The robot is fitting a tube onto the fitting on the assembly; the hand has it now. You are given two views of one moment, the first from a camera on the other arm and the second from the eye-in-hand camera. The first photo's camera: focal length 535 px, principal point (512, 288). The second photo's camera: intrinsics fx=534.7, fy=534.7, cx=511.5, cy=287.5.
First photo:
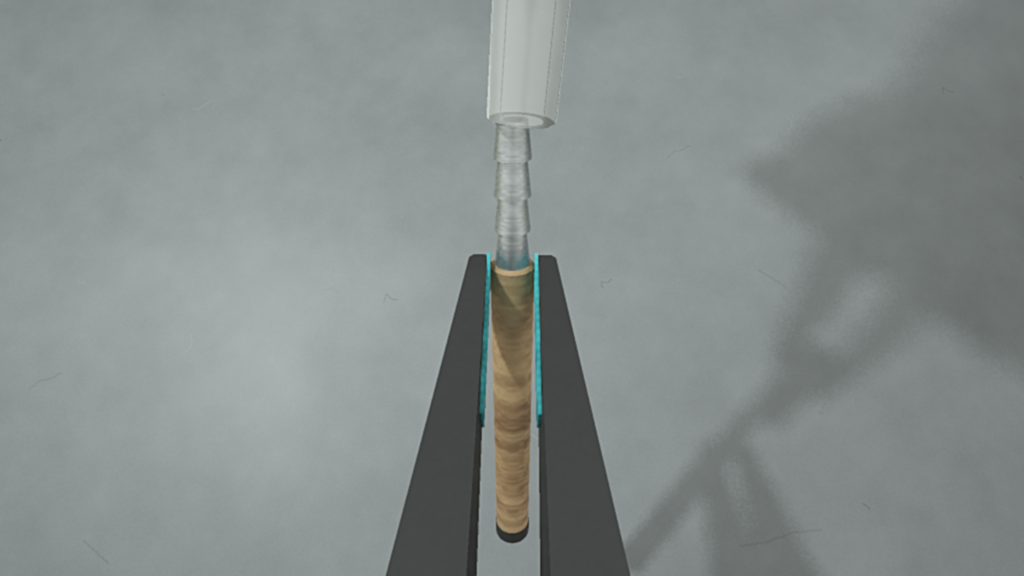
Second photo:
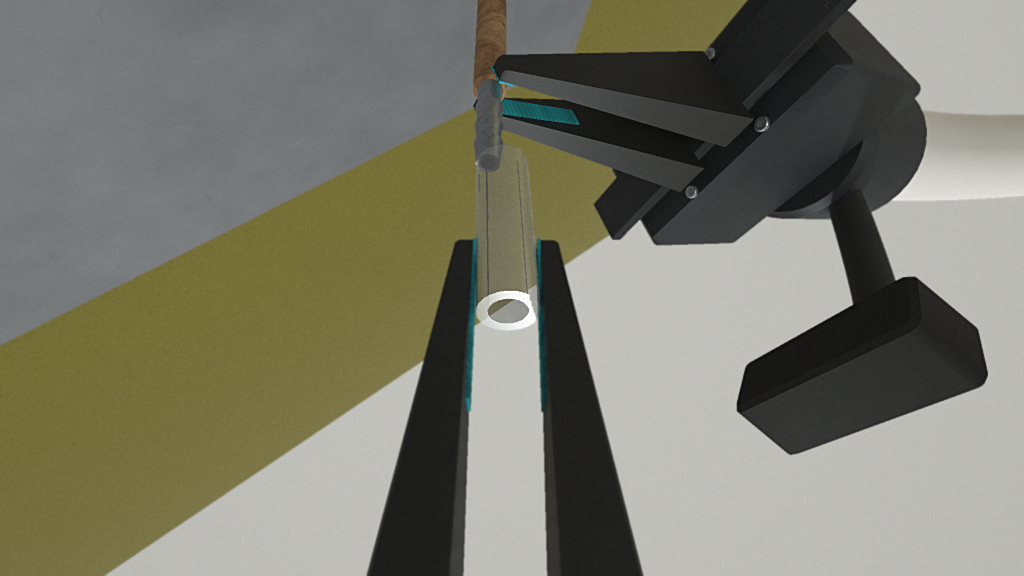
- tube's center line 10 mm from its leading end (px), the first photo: (526, 58)
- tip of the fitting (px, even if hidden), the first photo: (512, 119)
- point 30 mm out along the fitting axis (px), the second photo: (485, 261)
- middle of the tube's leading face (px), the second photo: (502, 164)
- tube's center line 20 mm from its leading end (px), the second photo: (504, 222)
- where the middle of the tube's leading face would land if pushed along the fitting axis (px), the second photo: (502, 163)
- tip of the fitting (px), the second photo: (488, 163)
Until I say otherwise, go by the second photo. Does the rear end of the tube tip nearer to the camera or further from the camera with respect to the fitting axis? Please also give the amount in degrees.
4° nearer
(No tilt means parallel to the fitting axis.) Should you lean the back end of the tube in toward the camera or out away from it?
away
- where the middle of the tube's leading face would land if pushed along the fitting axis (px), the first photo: (521, 123)
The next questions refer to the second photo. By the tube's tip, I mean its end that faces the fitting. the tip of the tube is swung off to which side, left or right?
left
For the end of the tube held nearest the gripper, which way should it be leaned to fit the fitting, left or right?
left
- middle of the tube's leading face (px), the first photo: (521, 120)
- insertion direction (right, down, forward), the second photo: [-0.01, -0.81, 0.58]
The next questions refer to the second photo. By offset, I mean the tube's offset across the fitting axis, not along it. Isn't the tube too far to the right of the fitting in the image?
Yes
